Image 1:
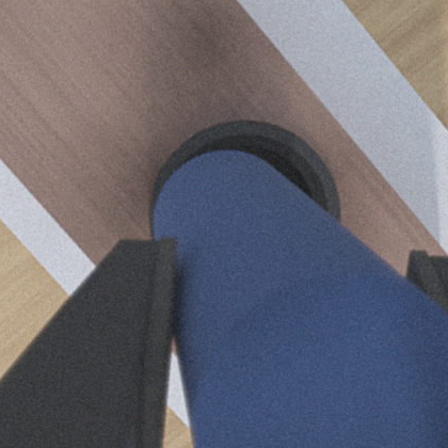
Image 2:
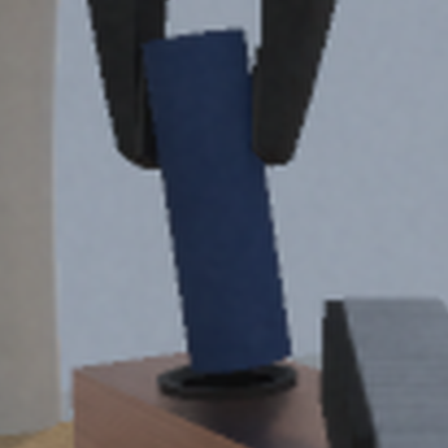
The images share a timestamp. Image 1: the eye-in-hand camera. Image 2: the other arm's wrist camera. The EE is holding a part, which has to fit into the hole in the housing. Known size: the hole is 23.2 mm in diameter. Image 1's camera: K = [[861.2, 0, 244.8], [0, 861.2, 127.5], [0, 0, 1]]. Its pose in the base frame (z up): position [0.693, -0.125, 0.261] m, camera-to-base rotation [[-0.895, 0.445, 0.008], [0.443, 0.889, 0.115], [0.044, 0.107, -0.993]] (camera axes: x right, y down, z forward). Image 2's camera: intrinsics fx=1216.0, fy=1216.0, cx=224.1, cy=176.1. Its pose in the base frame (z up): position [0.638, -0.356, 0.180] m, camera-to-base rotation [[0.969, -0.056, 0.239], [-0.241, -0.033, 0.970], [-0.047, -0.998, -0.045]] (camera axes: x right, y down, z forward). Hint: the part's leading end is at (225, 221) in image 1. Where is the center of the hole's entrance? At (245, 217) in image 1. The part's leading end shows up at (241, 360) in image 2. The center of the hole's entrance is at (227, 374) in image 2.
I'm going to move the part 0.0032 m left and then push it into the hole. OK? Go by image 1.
No. That move goes the wrong way. Tilt the part's tail end 6° left, pivoting on its tip. Move the part 0.0032 m right. Then push it straight in.
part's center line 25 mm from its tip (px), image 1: (249, 262)
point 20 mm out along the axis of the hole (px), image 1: (251, 247)
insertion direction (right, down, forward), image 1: [-0.04, -0.11, 0.99]
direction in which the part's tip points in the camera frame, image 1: [-0.14, -0.10, 0.98]
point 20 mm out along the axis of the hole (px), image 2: (223, 284)
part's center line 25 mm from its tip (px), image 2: (224, 248)
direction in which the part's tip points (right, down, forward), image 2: [0.15, 0.99, 0.03]
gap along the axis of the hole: 0.0032 m
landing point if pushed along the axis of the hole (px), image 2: (241, 374)
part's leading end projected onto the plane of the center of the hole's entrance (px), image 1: (225, 217)
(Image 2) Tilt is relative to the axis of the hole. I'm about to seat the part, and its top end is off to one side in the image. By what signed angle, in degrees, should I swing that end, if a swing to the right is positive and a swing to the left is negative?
6°
